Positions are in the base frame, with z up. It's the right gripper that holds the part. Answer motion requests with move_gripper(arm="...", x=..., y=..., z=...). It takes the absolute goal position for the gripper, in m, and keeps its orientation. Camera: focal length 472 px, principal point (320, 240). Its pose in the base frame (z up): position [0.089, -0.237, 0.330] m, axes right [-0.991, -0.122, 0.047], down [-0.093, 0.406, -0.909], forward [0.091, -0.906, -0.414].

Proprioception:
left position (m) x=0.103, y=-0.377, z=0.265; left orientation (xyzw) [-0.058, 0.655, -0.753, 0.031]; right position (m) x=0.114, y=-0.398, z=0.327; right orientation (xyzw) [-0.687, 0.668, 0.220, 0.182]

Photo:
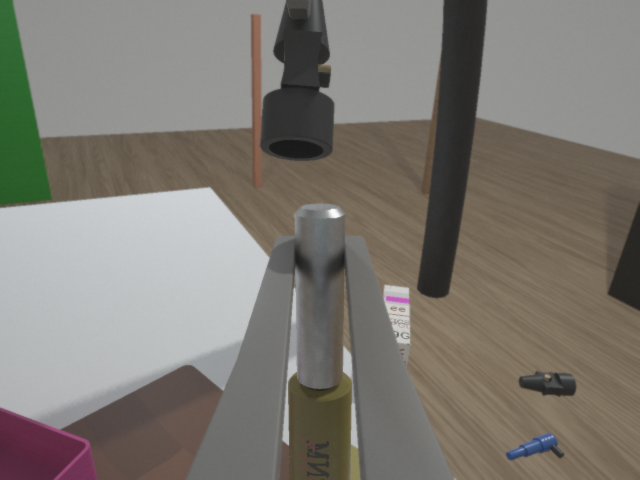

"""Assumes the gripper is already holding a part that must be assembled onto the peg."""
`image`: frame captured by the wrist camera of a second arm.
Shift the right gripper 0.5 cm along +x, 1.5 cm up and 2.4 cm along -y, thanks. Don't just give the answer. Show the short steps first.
Now at x=0.114, y=-0.398, z=0.327
Move by x=0.005, y=-0.024, z=0.015
x: 0.114 + 0.005 = 0.119
y: -0.398 - 0.024 = -0.422
z: 0.327 + 0.015 = 0.342
=> move_gripper(arm="right", x=0.119, y=-0.422, z=0.342)
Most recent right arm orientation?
[-0.687, 0.668, 0.220, 0.182]
